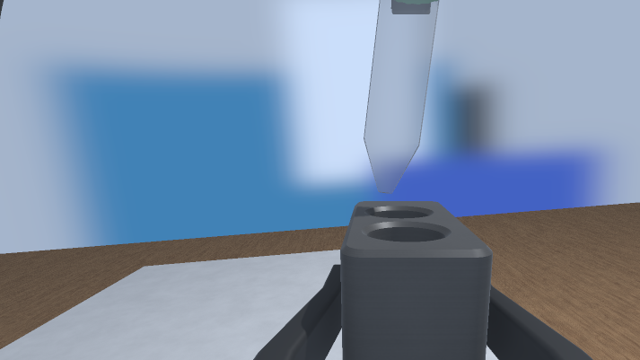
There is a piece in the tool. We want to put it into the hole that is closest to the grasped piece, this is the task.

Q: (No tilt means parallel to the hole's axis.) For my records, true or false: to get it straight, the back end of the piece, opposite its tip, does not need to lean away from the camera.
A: True
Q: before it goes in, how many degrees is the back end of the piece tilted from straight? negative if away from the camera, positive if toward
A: -4°
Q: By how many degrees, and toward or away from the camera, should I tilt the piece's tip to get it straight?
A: 4 degrees, away from the camera.
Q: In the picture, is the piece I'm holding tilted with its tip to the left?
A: Yes
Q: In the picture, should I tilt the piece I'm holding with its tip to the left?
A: No
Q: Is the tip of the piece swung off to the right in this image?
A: No.
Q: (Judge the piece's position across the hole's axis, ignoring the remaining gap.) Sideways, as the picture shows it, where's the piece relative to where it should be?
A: Too far left
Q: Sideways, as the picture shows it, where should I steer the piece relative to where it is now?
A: Further right
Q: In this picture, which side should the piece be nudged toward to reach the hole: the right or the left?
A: It should be nudged toward the right.
